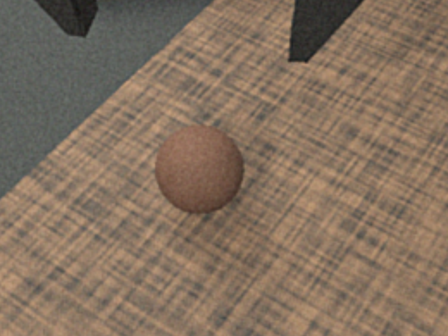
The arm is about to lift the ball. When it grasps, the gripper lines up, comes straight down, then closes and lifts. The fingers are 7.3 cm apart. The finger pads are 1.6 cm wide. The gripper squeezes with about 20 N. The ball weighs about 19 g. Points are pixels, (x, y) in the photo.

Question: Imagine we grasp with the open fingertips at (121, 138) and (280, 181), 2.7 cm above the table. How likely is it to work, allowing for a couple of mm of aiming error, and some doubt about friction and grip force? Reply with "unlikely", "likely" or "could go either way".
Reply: could go either way
